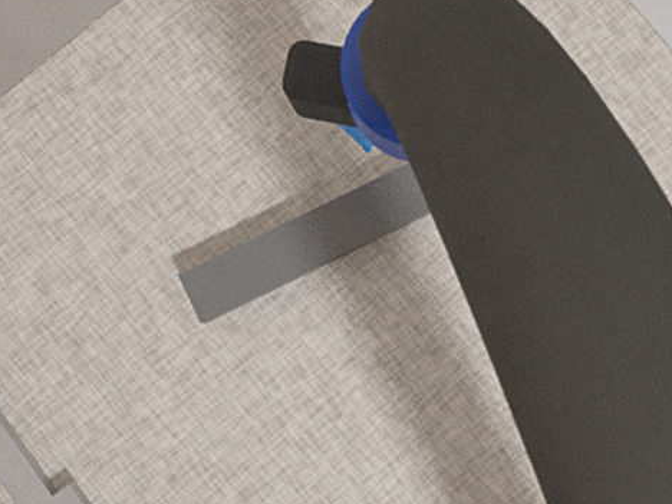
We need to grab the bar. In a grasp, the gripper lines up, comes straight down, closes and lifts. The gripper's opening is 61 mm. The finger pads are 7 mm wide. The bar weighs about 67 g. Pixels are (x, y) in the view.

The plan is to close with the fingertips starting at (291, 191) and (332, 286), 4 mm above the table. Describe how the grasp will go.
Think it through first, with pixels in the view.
Way in: clear.
The fingers overlap it by 11 mm from their tips.
Width at the pads: 30 mm
Once gripped, the pads press on it head-on.
Weight: about 67 g
Center of mass: (313, 240), 1 mm horizontally from the middle of where it's gripped
The pads can hold that.
Answer: It's held firmly, and lifts cleanly.
